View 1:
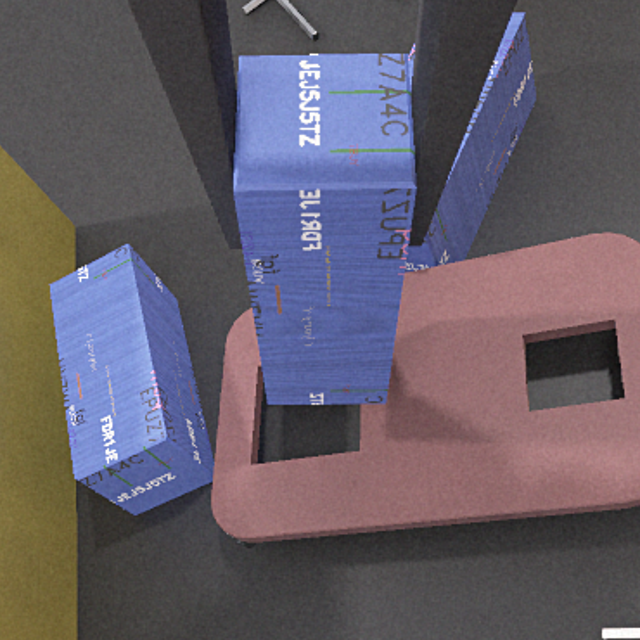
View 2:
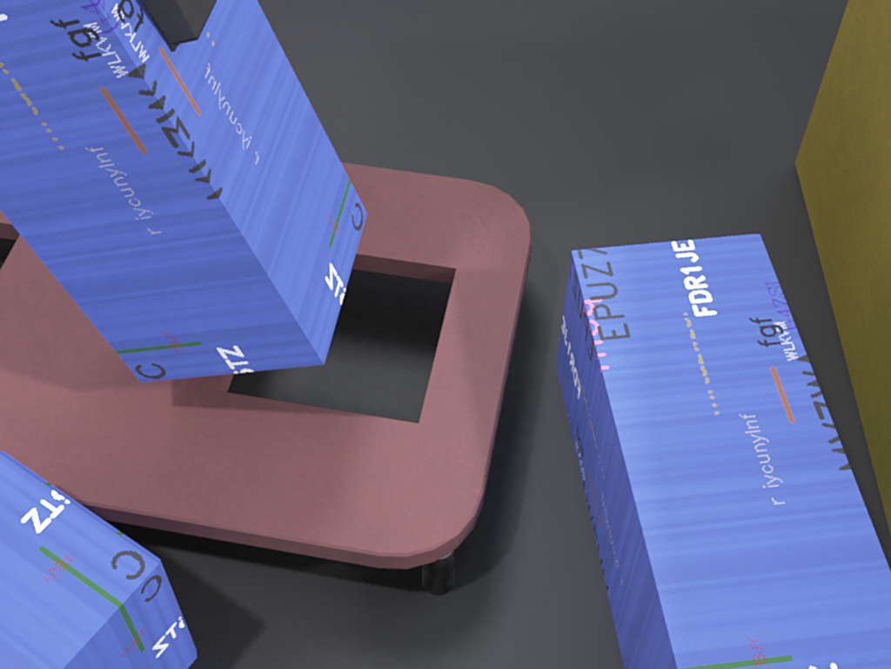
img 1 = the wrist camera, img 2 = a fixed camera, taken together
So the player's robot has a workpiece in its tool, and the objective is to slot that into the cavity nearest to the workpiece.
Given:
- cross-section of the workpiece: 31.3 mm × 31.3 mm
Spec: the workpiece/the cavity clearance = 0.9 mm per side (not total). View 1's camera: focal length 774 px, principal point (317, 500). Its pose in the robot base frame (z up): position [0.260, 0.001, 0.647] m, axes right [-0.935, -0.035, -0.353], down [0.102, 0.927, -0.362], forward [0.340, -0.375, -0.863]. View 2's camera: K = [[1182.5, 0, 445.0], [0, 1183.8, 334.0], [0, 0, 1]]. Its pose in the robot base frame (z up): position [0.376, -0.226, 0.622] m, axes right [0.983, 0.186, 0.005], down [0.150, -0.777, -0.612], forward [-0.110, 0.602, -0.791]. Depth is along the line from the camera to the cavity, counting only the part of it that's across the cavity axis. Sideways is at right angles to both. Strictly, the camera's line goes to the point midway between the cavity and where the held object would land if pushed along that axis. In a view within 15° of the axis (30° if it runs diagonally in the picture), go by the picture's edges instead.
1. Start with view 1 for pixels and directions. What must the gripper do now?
Swing the workpiece's tail end 16° left and 12° away from the camera, pivoting on its bottom. Roll it 2° clockwise, as seen from its tail end. Shift the workpiece 13.0 mm left. Then slide it straight in.
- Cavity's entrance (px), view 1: (306, 406)
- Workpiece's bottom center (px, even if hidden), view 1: (326, 354)
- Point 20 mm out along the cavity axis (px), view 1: (278, 371)
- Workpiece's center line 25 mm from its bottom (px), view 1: (325, 299)
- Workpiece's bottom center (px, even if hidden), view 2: (258, 299)
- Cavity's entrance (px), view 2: (342, 327)
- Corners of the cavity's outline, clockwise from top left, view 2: (274, 241), (456, 268), (418, 423), (218, 391)
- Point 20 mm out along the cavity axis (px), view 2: (333, 247)
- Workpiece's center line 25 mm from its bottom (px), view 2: (182, 182)
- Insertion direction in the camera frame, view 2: [-0.01, 0.61, 0.79]
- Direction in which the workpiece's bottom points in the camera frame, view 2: [0.32, 0.64, 0.69]
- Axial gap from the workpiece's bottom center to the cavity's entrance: 13.4 mm
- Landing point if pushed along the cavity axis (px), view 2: (268, 350)
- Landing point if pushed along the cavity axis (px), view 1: (342, 379)
